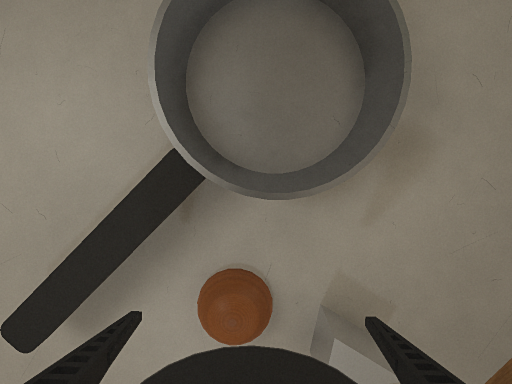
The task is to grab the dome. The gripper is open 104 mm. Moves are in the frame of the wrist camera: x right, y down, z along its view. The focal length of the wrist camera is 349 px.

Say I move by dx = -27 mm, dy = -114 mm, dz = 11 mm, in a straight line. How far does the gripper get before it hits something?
All the way

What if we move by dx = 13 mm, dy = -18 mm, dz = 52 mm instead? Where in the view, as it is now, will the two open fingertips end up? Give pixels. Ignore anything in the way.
(190, 256) and (359, 260)

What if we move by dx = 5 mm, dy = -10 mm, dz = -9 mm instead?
(146, 300) and (381, 305)

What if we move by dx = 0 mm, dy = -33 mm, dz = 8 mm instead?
(147, 243) and (359, 248)
